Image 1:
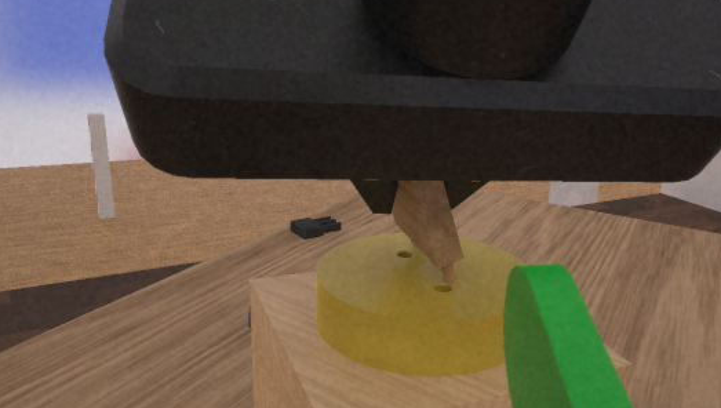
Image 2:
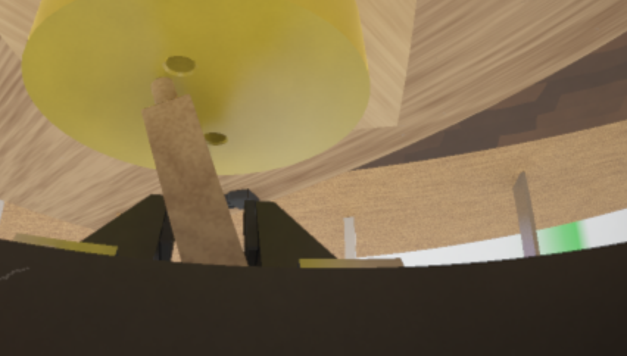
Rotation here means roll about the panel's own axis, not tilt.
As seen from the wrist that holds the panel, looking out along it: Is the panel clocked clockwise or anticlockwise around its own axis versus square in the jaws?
Anticlockwise
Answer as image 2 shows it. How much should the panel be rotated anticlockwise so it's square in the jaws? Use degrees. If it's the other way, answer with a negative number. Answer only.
-10
